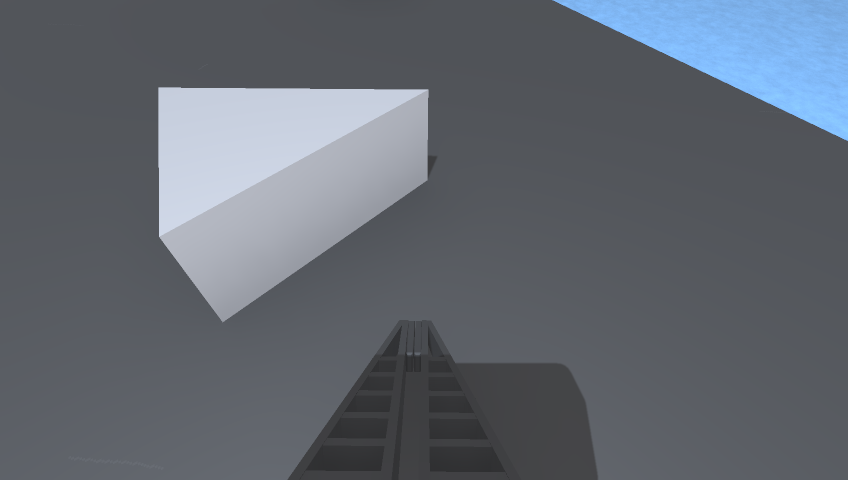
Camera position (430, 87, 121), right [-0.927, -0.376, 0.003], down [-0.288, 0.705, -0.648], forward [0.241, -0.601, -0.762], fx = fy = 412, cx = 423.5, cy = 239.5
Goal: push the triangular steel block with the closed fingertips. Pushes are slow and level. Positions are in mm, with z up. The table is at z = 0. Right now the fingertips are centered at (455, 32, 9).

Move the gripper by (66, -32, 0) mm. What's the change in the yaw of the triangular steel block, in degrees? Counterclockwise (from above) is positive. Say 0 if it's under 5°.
0
